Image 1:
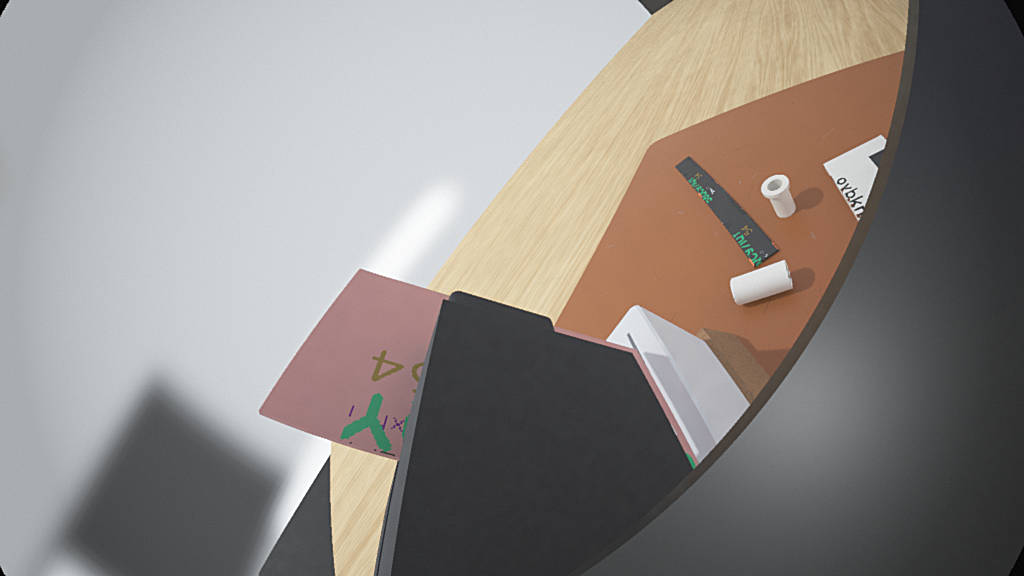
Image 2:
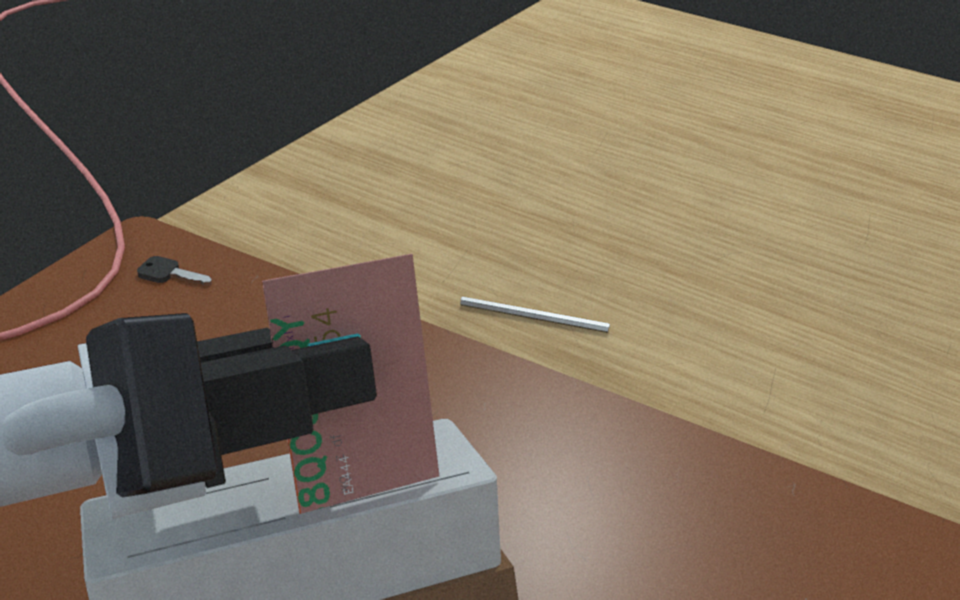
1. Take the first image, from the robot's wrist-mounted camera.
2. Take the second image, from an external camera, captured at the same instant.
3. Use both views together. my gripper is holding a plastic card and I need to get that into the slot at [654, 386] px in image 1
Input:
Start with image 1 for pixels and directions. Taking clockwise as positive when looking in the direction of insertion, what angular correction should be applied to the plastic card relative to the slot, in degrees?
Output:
2°
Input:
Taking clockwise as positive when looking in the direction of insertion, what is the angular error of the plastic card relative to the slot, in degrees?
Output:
-2°
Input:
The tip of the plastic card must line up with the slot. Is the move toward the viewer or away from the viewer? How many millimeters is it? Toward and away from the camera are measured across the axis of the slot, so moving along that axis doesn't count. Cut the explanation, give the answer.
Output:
11.4 mm away
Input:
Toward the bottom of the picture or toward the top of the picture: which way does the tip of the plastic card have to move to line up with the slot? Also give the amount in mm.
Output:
4.5 mm up
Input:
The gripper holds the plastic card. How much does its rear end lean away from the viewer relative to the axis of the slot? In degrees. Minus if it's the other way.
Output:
4
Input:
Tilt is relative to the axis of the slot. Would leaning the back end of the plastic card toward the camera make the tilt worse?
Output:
No
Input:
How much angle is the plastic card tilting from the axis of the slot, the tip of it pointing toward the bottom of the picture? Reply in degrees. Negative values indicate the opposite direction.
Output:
-7
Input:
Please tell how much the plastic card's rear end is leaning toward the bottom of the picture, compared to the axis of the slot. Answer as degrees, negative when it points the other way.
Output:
7
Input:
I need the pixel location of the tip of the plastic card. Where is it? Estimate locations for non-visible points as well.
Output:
(669, 409)
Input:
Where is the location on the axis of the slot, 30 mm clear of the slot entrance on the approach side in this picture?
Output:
(572, 353)
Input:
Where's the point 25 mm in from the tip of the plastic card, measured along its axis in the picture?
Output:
(589, 394)
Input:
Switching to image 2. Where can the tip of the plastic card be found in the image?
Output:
(371, 494)
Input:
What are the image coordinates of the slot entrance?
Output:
(401, 489)
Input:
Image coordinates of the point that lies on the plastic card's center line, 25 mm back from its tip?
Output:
(362, 431)
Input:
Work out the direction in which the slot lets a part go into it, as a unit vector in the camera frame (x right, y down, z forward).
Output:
[0.05, 0.93, 0.36]
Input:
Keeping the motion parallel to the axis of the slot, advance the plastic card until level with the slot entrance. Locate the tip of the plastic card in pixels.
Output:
(371, 499)
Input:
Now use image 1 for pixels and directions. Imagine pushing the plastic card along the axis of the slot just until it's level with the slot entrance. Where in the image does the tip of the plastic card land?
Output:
(674, 411)
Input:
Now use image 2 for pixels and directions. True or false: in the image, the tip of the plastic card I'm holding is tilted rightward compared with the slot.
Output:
True
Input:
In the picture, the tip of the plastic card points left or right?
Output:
right
